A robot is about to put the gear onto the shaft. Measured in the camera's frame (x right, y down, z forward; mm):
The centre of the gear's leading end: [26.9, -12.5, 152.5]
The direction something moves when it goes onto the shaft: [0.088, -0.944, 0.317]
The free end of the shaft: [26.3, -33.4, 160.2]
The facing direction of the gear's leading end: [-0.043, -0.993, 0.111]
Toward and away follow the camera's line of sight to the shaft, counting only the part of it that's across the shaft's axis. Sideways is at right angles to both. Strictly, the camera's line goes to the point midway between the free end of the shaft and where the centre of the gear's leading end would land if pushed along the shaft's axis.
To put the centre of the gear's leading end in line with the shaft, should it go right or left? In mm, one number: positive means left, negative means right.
2.6
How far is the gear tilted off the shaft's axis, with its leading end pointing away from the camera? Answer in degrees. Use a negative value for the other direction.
-13
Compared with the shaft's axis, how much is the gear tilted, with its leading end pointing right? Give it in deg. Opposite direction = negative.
-6
